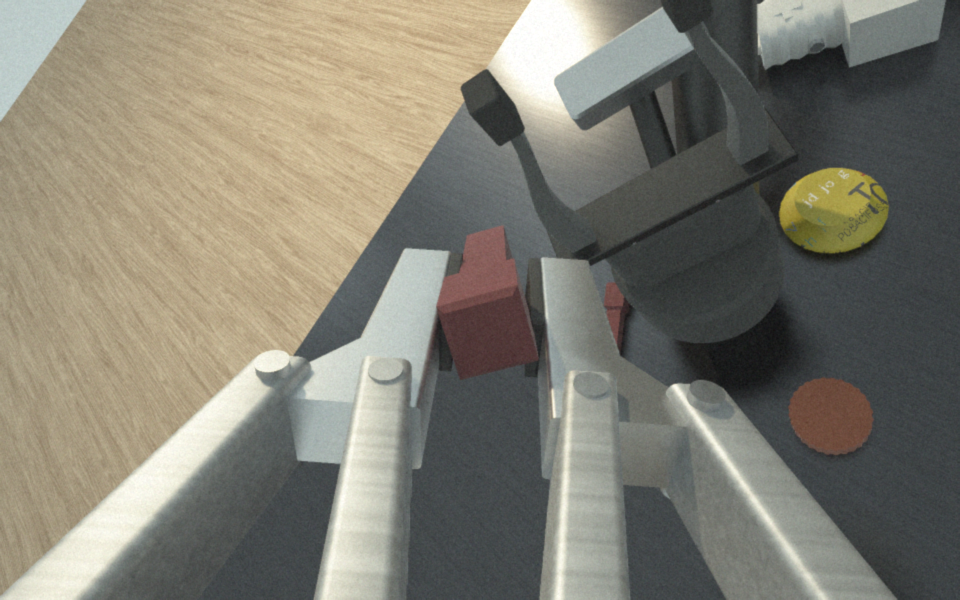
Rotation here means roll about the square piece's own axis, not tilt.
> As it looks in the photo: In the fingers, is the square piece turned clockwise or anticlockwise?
Anticlockwise
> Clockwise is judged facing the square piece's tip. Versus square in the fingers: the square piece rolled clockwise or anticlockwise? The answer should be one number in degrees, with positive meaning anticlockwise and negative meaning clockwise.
-19.4
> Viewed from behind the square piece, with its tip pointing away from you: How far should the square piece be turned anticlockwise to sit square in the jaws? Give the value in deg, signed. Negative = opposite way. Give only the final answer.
-19.4
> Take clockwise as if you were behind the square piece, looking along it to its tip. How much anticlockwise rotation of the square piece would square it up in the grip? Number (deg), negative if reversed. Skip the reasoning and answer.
-19.4
